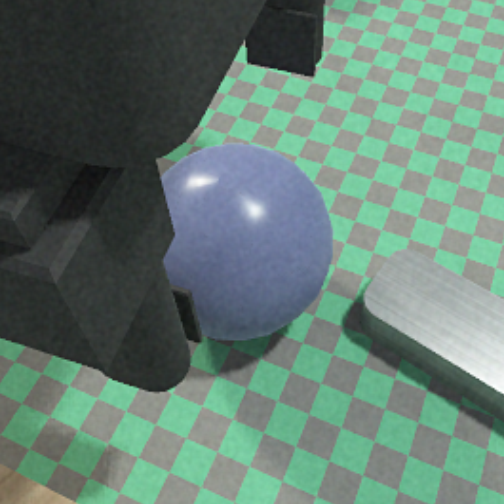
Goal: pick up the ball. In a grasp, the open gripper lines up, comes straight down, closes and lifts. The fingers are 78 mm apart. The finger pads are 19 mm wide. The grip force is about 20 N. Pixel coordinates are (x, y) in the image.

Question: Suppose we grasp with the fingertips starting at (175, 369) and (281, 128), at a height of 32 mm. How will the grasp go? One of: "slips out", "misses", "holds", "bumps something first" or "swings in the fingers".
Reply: holds
